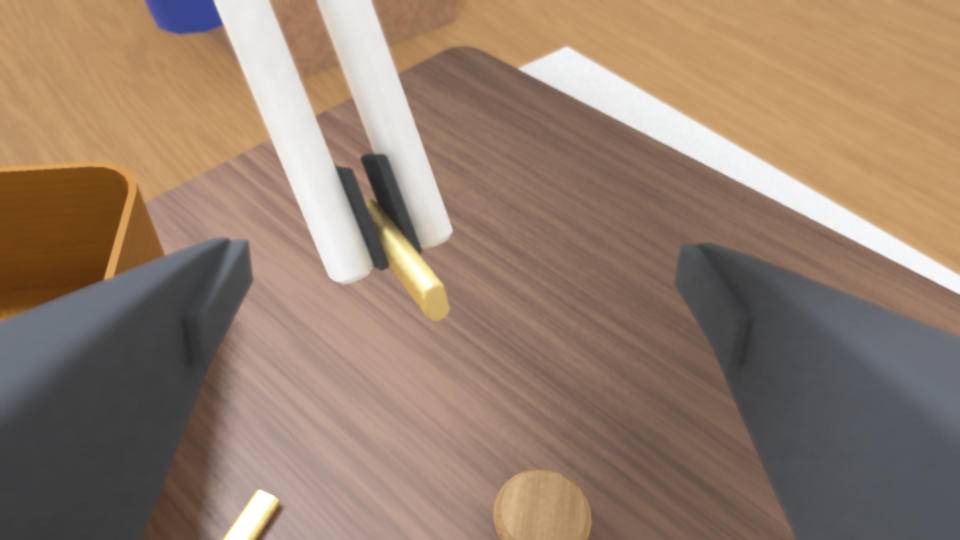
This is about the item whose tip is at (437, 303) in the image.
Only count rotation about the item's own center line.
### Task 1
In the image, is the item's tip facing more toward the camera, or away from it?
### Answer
Toward
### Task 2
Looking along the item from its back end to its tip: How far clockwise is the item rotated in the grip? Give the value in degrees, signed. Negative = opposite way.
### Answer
4
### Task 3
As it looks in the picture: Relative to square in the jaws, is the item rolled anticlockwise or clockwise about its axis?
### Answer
Anticlockwise
